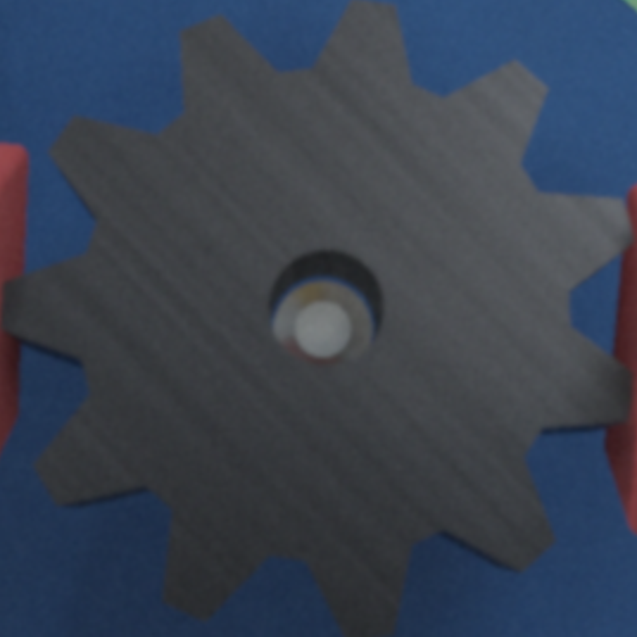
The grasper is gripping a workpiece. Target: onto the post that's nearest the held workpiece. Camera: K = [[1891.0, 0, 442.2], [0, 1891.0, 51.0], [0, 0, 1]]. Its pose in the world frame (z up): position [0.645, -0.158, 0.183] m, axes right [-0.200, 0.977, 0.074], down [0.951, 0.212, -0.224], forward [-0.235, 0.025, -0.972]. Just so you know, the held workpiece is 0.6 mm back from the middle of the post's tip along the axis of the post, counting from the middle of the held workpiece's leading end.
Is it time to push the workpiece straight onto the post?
Yes. It's lined up and straight, so guide it straight on.

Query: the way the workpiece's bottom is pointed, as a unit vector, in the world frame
[0.02, 0.00, -1.00]

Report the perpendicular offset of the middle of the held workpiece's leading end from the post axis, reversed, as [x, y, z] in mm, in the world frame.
[0.0, 0.1, 0.0]

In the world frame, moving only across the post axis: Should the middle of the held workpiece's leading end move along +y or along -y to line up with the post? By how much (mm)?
+y, 0.1 mm

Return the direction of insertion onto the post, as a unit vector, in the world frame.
[0.00, 0.00, -1.00]

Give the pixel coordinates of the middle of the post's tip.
[323, 329]

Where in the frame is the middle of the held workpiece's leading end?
[322, 328]

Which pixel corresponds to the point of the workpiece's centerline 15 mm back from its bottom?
[325, 310]

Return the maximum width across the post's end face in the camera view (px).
56 px

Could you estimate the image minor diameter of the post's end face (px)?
55 px

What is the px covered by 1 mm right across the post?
11.1

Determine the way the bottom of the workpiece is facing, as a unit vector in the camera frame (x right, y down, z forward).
[-0.08, 0.24, 0.97]

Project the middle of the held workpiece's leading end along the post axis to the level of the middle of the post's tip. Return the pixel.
[322, 329]

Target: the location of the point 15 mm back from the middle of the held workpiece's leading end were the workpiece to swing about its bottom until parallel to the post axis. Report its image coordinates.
[324, 313]
